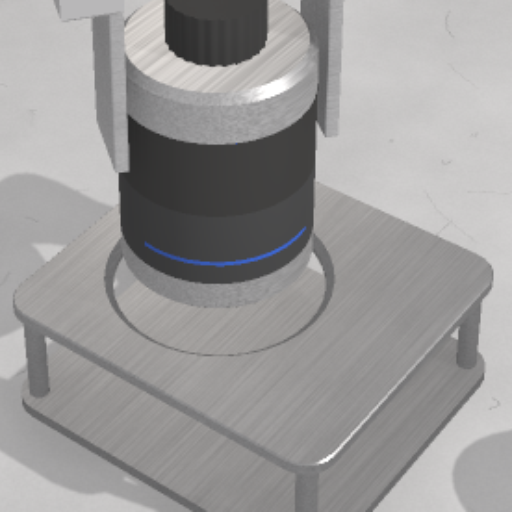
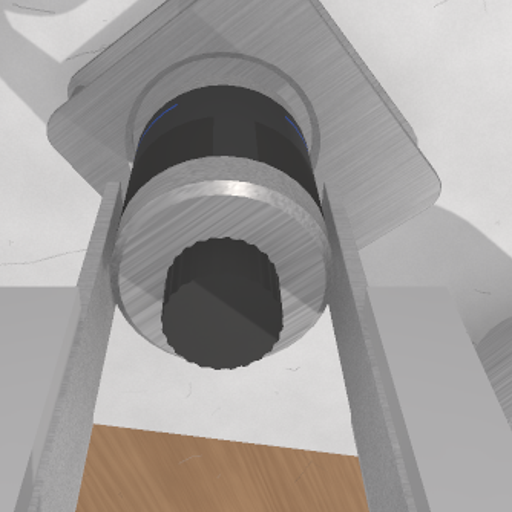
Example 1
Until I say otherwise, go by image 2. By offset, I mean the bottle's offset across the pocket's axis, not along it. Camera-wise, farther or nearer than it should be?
Nearer

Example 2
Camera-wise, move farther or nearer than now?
Farther
